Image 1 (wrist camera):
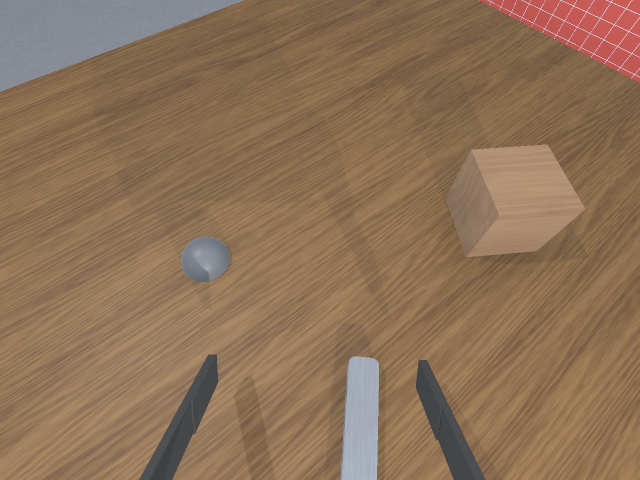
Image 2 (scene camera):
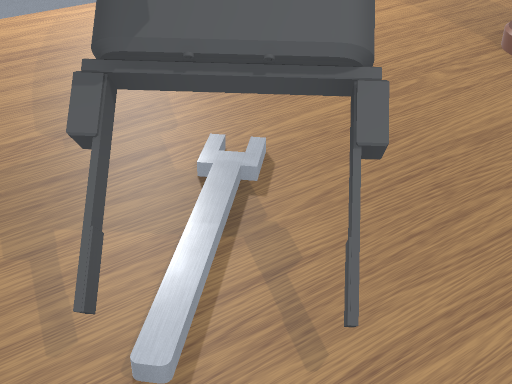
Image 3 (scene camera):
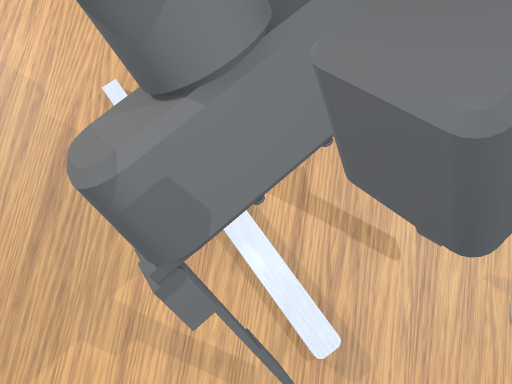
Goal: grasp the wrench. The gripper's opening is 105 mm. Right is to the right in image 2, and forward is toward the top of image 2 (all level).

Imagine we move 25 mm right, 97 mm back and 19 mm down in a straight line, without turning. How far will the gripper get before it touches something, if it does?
About 73 mm
